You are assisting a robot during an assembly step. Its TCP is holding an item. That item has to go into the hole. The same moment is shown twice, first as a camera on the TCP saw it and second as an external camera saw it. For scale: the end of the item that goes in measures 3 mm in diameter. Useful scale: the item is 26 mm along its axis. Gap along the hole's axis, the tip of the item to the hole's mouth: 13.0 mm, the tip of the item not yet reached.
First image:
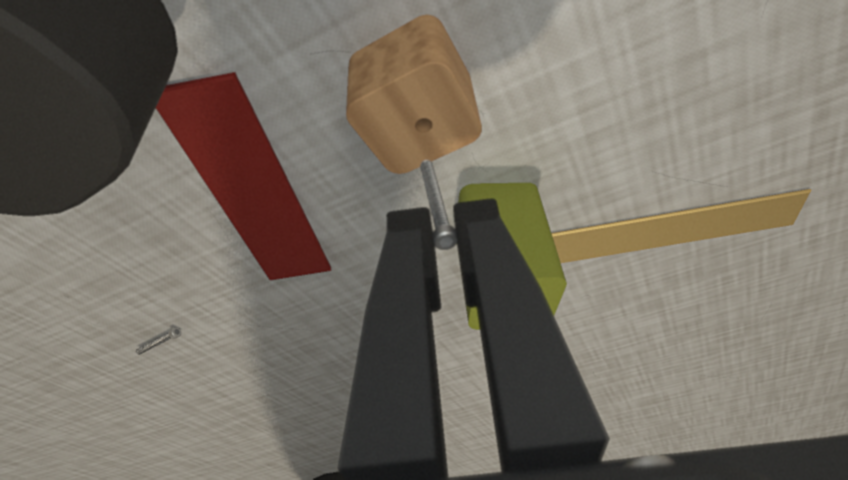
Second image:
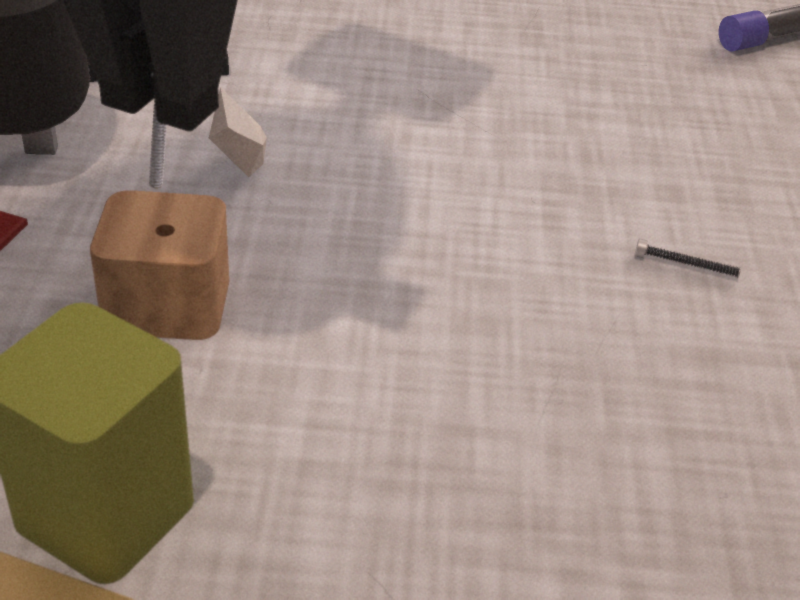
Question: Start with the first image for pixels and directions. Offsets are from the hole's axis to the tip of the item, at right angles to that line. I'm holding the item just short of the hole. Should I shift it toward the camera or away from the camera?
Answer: I should shift it toward the camera.
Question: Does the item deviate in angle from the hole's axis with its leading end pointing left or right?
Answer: Left
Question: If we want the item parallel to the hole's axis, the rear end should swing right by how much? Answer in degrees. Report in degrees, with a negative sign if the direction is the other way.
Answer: -5
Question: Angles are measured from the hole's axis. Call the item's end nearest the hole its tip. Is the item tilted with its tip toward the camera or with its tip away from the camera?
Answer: It's tilted 6° with its tip away from the camera.
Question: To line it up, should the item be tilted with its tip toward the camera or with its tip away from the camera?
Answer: Tilt it 6° with its tip toward the camera.
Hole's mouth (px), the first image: (423, 125)
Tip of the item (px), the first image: (426, 165)
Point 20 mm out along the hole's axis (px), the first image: (430, 182)
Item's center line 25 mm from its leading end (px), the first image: (445, 238)
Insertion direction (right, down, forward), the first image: [-0.07, -0.75, 0.66]
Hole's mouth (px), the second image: (165, 230)
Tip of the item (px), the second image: (155, 184)
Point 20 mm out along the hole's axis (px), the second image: (157, 155)
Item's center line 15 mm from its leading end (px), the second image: (159, 123)
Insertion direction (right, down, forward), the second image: [-0.06, 0.74, 0.67]
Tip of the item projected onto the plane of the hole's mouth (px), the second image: (160, 232)
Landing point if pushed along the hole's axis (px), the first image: (422, 129)
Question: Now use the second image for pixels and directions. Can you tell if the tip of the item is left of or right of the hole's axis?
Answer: Left
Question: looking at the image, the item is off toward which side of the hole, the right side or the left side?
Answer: the left side
